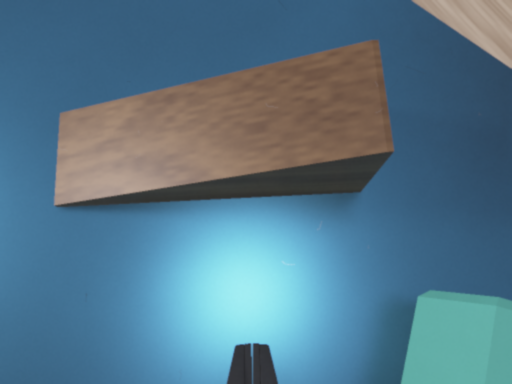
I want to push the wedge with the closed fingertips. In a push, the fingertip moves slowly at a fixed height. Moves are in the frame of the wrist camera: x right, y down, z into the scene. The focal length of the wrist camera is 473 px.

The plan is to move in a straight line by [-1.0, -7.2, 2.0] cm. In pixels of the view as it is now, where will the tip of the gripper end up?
[222, 120]

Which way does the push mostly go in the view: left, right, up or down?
up

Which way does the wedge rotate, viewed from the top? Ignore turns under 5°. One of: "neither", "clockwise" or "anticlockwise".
clockwise

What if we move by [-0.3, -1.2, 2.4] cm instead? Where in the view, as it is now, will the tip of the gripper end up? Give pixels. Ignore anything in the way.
[242, 294]
